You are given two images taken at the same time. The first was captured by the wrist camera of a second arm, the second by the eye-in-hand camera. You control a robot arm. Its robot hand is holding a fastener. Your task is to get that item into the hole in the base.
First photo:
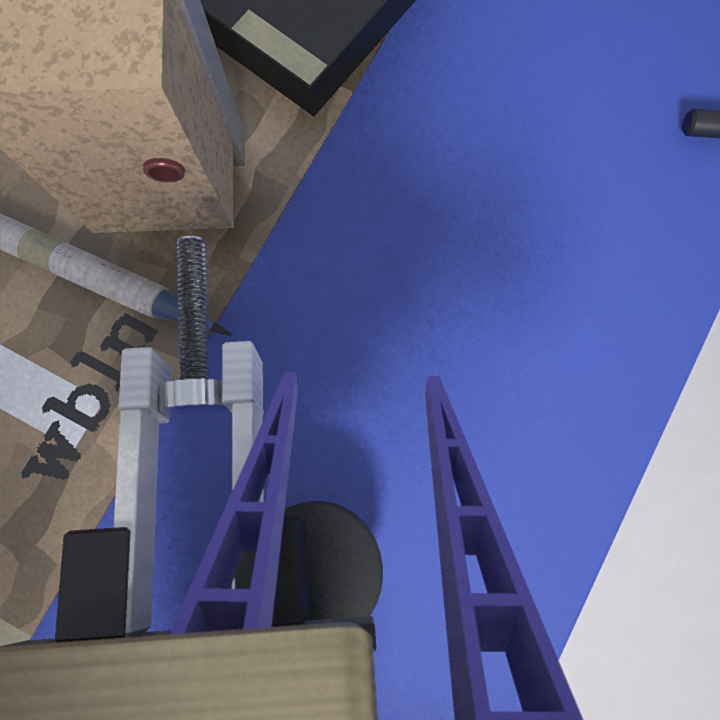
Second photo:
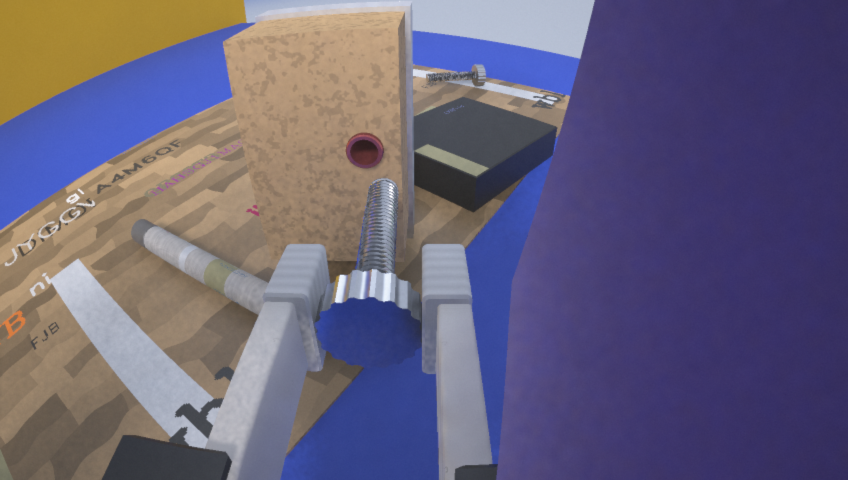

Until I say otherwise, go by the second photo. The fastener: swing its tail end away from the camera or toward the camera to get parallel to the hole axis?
away
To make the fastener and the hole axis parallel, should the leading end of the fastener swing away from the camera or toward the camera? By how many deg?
toward, 1.7°
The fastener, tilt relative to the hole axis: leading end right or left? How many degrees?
left, 1.8°
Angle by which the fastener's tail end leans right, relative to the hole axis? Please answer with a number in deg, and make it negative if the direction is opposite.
1.8
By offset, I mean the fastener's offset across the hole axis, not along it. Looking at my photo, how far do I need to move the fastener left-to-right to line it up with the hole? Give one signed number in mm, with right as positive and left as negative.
-8 mm
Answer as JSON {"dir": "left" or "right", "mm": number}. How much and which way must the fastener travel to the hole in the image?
{"dir": "left", "mm": 8}
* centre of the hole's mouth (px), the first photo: (164, 174)
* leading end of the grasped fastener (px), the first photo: (190, 240)
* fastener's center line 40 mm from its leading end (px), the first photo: (194, 377)
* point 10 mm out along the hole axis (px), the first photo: (163, 206)
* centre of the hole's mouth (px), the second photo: (364, 152)
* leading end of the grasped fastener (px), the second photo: (383, 190)
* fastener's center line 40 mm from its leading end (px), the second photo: (372, 300)
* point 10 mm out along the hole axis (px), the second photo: (359, 168)
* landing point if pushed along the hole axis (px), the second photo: (390, 154)
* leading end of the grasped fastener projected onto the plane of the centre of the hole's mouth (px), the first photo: (191, 174)
